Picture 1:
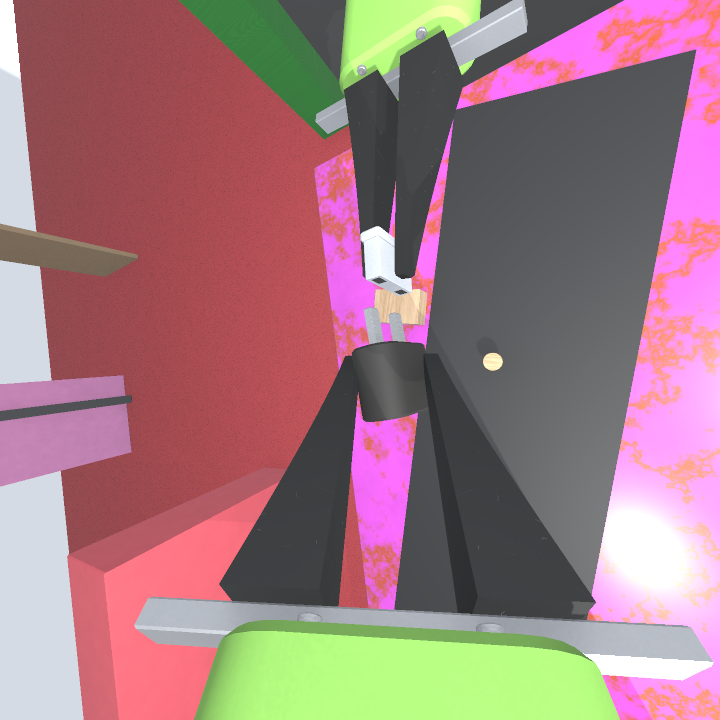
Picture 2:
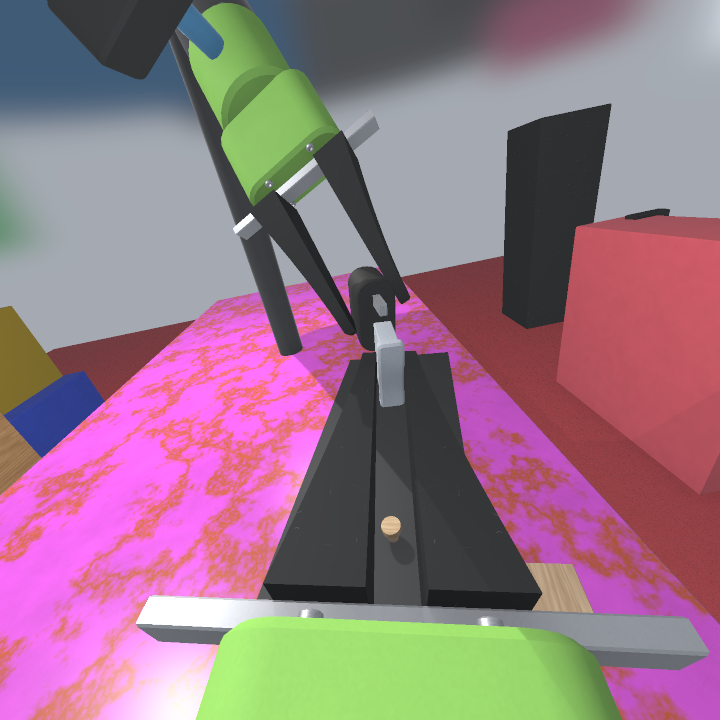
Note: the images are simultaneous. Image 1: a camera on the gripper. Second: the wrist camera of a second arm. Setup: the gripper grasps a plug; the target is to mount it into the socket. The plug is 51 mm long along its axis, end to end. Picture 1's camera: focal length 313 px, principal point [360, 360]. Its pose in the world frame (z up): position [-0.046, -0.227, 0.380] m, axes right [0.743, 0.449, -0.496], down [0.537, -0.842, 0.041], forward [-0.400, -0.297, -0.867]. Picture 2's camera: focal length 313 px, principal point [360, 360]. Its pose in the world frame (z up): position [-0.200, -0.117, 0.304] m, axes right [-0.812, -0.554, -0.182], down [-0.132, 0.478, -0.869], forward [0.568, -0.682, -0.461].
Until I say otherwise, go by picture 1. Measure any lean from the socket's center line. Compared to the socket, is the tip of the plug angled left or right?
Left.
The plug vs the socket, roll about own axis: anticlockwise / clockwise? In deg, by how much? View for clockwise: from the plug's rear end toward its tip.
1 deg anticlockwise
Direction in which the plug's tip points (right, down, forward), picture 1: [-0.17, -0.98, 0.11]
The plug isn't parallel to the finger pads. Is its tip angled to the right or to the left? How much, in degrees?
9 deg left
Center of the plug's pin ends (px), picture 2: [384, 329]
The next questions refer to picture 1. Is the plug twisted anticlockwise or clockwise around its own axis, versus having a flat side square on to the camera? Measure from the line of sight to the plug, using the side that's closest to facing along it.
Anticlockwise
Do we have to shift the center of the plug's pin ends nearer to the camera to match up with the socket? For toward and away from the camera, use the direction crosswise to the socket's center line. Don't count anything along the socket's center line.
No
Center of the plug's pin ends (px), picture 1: [383, 311]
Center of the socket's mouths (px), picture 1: [390, 286]
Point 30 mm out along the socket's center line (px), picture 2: [375, 322]
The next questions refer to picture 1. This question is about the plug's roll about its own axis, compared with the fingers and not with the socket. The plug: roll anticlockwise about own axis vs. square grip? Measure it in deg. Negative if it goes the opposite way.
31
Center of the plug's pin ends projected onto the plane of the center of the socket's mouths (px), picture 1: [381, 286]
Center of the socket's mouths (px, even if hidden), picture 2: [383, 350]
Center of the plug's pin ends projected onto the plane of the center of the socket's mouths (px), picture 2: [388, 342]
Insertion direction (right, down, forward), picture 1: [-0.05, -0.99, 0.13]
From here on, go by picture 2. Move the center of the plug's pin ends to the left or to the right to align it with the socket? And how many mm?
4 mm left
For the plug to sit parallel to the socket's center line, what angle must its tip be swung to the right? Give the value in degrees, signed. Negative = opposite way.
-6
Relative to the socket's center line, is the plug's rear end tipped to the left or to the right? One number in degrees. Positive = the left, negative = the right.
6
